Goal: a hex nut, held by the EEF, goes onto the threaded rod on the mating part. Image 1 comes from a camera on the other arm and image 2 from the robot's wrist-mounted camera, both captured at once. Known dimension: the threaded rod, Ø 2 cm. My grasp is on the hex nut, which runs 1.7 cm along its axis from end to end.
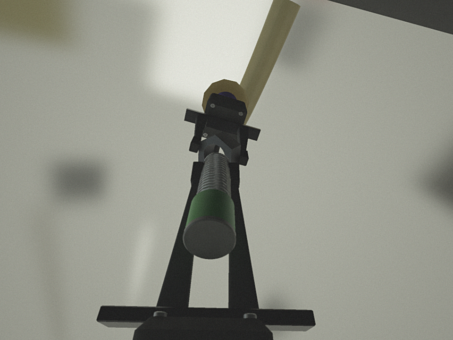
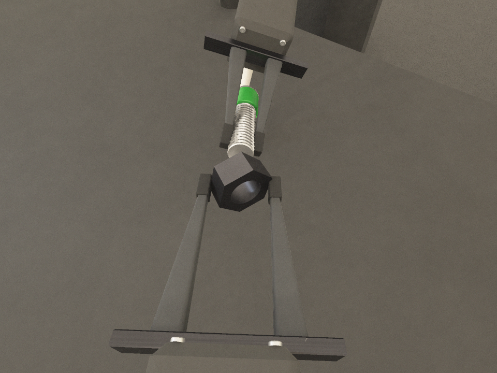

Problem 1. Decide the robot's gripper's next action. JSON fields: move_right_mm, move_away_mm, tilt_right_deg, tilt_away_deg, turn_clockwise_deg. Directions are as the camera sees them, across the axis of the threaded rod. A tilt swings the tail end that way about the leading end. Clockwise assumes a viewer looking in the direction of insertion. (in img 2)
{"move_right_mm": 2.5, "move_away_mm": 4.6, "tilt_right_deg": -28, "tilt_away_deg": 1, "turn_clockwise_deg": 0}
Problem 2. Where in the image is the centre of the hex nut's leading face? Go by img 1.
(214, 156)
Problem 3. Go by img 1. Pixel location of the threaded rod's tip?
(216, 164)
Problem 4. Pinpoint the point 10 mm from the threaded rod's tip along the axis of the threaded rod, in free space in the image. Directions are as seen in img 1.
(217, 158)
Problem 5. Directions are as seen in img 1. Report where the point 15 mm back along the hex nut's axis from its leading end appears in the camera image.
(222, 152)
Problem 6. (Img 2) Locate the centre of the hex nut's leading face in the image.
(234, 173)
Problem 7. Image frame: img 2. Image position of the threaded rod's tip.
(240, 154)
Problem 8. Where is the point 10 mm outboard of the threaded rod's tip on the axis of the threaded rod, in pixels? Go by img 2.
(239, 163)
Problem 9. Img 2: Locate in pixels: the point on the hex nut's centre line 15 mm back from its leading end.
(244, 190)
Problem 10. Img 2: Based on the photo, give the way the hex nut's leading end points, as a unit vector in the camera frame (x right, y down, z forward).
[-0.43, -0.70, 0.57]
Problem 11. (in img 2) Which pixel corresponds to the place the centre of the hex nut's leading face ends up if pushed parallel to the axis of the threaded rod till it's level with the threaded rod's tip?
(237, 149)
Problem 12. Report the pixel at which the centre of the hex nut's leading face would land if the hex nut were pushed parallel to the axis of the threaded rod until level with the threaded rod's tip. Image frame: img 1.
(212, 169)
